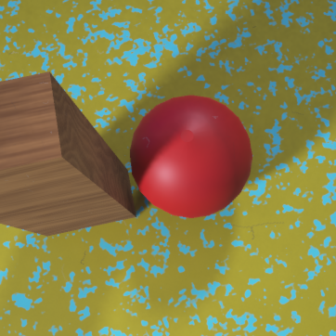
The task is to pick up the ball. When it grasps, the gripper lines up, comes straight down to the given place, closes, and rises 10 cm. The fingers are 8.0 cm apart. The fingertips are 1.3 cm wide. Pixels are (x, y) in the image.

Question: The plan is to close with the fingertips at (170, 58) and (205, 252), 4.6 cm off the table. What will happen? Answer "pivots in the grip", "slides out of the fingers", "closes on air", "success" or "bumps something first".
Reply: slides out of the fingers
